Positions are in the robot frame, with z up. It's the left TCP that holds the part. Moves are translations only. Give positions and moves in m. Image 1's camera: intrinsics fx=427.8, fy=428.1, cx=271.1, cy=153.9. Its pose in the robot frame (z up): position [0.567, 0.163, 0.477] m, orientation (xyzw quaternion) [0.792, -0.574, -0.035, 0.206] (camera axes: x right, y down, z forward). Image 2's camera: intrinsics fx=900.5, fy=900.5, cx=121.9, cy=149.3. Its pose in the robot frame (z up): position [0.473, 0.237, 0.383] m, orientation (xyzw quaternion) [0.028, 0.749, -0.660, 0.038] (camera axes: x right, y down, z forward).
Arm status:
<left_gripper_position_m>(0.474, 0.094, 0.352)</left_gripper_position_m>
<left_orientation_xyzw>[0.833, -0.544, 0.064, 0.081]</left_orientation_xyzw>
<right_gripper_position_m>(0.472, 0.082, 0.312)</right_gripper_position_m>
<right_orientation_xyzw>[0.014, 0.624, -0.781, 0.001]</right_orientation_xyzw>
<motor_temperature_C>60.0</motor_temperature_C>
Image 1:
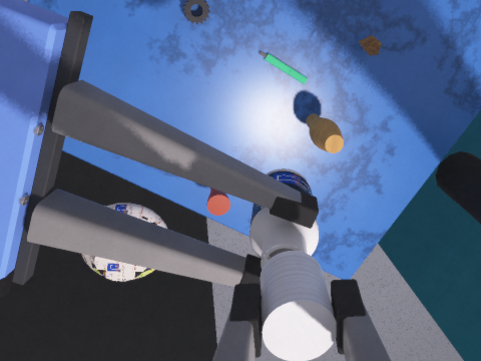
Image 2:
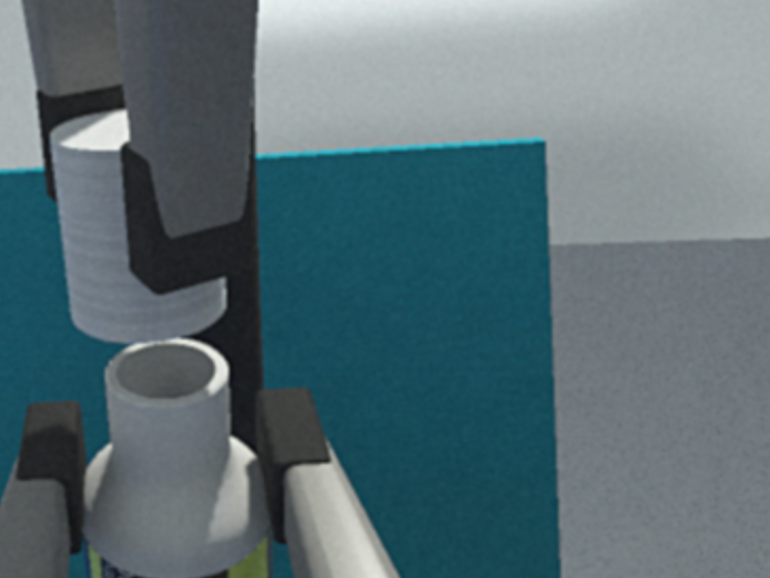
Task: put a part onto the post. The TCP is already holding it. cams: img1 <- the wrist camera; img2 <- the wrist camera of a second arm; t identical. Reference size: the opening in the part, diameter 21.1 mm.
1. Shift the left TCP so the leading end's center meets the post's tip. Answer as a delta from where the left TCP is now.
(-0.002, 0.000, -0.011)
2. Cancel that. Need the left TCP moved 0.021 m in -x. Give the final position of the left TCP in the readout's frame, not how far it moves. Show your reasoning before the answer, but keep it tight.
Now at (0.474, 0.094, 0.352)
Move by (-0.021, 0.000, 0.000)
x: 0.474 - 0.021 = 0.453
y: 0.094 + 0.000 = 0.094
z: 0.352 + 0.000 = 0.352
Answer: (0.453, 0.094, 0.352)
